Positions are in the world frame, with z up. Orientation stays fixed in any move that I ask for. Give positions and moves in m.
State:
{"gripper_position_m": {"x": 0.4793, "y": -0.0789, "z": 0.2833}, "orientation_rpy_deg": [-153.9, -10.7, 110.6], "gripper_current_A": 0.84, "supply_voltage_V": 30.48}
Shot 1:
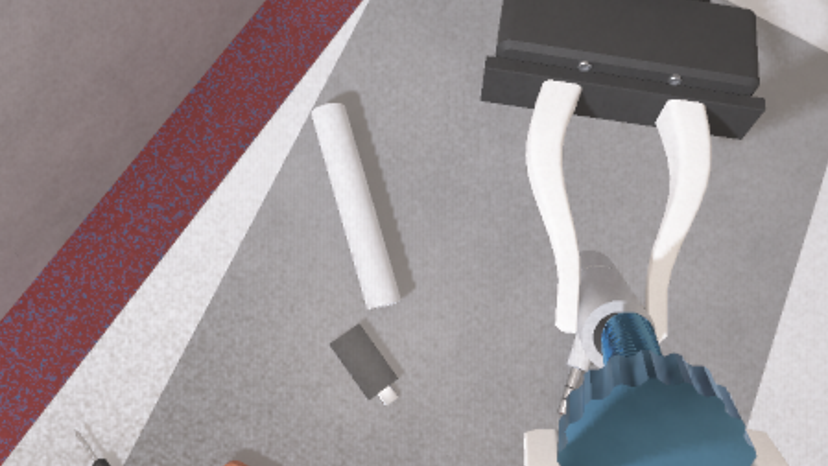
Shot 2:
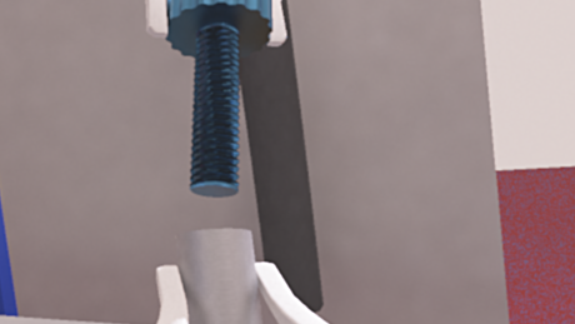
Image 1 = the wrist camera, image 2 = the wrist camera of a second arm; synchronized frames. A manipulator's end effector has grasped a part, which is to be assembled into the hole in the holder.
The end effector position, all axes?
{"x": 0.4793, "y": -0.0789, "z": 0.2833}
